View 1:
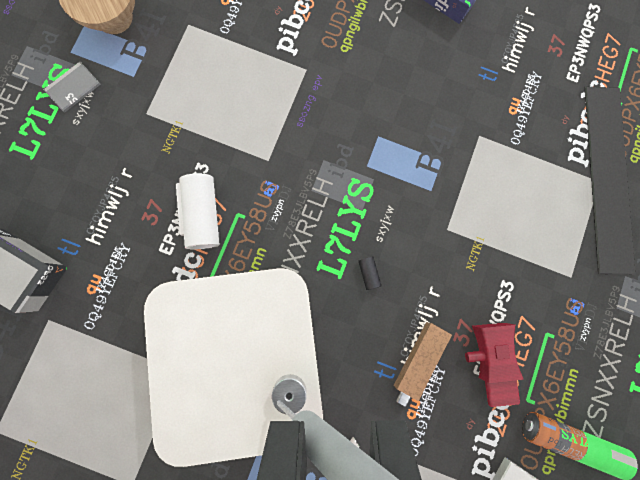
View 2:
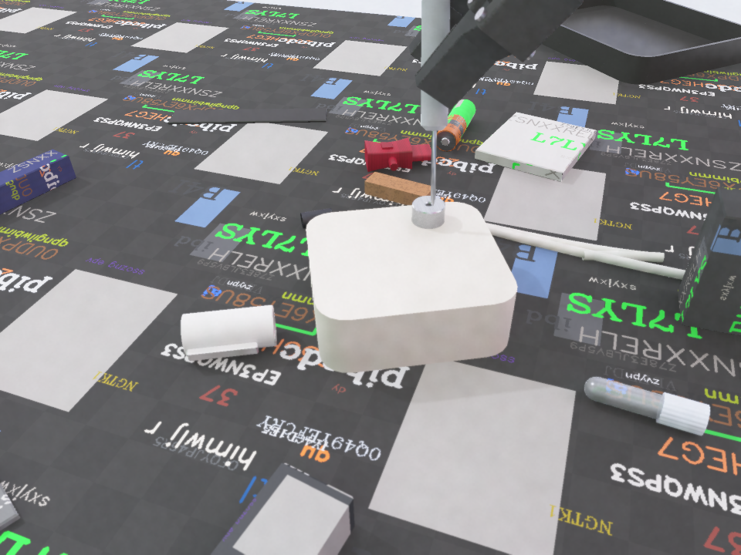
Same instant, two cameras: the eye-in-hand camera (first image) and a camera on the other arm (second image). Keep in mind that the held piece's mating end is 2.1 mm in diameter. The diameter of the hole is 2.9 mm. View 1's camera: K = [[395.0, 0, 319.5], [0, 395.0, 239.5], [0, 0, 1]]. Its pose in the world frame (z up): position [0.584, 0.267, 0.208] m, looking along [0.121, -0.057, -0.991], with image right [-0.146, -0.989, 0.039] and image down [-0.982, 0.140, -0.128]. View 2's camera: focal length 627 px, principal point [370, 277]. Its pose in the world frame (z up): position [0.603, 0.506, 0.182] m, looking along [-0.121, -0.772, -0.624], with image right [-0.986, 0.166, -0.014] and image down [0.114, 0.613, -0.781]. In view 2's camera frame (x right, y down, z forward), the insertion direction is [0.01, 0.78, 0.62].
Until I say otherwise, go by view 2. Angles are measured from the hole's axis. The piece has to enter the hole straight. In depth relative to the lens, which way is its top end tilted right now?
Away from the lens
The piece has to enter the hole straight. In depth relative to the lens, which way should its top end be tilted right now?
Toward the lens
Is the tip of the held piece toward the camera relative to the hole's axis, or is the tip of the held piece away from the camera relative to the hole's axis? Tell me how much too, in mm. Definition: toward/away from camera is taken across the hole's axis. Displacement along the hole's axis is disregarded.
toward, 4.6 mm
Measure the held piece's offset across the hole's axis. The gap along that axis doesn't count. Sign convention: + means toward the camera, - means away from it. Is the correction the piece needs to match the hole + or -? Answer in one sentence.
The correction is -.
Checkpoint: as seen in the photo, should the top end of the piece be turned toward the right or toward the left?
right
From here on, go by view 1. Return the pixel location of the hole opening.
[289, 396]
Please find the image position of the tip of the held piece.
[277, 401]
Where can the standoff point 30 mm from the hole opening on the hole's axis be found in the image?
[285, 419]
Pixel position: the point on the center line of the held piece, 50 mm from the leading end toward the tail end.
[323, 445]
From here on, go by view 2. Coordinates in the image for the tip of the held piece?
[433, 206]
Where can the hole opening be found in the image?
[428, 203]
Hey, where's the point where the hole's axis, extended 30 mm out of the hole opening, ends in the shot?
[432, 140]
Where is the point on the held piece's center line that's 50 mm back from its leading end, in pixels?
[434, 84]
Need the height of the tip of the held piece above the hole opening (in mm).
1.9 mm
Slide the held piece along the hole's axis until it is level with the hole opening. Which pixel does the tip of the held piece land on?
[432, 209]
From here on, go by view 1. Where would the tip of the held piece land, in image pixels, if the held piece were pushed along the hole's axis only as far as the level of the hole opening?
[277, 400]
